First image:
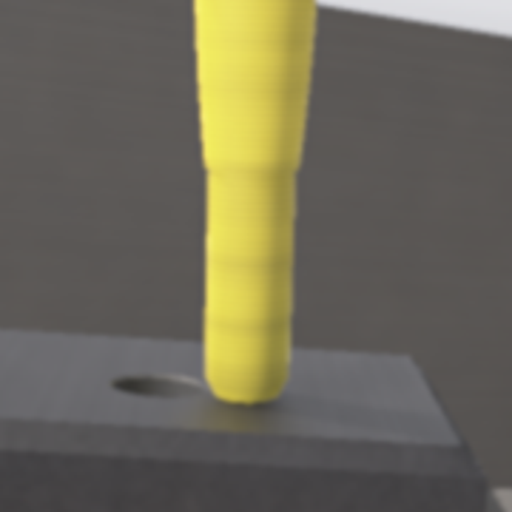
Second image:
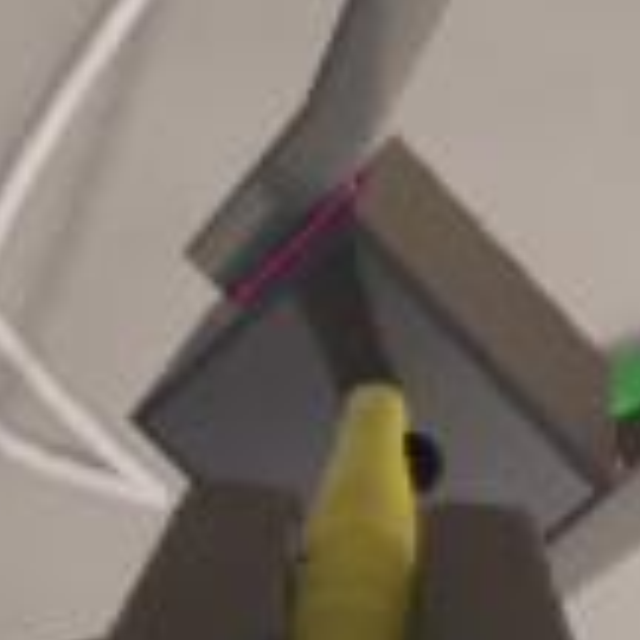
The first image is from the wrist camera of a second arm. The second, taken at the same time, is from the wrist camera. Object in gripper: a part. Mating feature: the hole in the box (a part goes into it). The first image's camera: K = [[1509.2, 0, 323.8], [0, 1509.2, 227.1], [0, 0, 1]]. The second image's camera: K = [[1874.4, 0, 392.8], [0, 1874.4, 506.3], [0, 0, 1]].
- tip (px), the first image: (246, 392)
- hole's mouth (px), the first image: (159, 385)
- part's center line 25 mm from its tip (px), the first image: (255, 40)
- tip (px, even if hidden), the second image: (375, 409)
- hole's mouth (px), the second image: (407, 464)
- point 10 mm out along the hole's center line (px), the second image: (397, 500)
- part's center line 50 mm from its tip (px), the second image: (350, 623)
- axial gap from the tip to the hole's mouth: 0 mm
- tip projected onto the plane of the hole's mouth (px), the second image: (375, 408)
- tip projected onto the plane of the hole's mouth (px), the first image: (246, 396)
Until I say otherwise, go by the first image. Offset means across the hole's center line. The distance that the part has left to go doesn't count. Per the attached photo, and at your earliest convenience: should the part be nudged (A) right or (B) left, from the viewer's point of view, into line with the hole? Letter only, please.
B
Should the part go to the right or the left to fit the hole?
It should go to the left.
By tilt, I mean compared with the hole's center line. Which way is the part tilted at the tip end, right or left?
Right
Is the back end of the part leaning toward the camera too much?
Yes
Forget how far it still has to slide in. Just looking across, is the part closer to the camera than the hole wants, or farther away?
closer
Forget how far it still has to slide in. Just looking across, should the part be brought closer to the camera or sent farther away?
farther away
